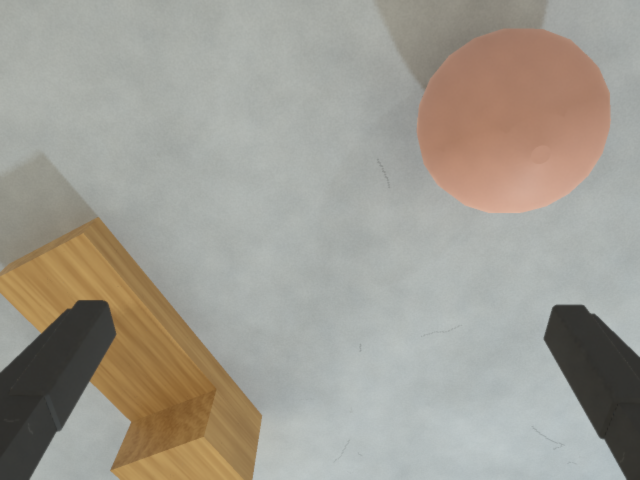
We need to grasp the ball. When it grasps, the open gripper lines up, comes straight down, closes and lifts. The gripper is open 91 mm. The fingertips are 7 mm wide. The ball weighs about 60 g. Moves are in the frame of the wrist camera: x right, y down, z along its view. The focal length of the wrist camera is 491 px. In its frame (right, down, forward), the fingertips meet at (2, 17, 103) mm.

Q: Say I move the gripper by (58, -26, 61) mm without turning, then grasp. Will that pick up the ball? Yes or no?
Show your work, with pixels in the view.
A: Open fingertips: (363, 212) and (637, 213)
Their height above the table: 38 mm
Way in: clear.
The fingers overlap it by 6 mm from their tips.
They meet a corner or a slope.
That's too steep for friction to hold.
Answer: No
